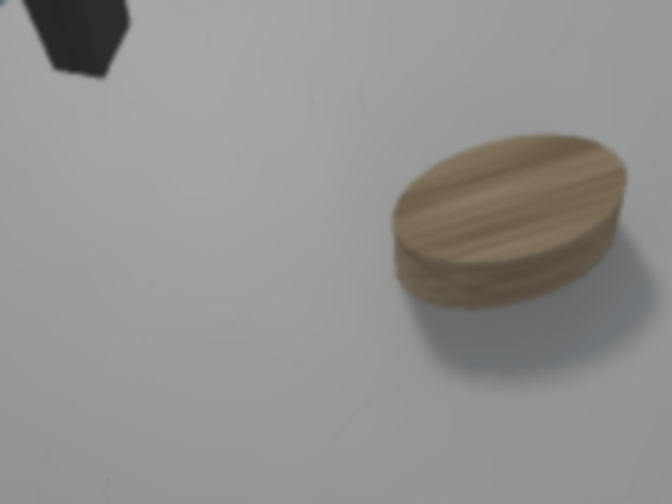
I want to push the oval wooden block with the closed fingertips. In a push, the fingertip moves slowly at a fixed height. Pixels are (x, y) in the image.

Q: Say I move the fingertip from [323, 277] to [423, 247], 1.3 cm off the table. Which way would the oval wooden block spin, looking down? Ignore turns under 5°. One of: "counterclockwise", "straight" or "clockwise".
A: straight
